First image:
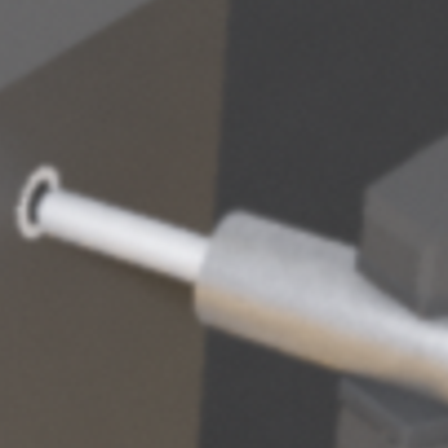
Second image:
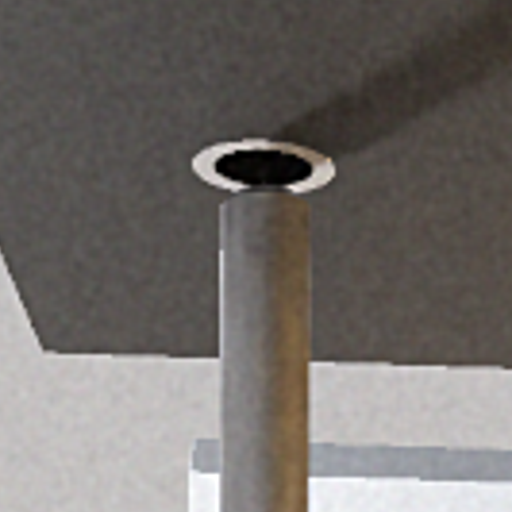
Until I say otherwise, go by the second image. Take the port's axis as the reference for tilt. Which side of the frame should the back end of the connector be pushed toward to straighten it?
Left
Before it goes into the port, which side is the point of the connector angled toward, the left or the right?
It's angled toward the left.
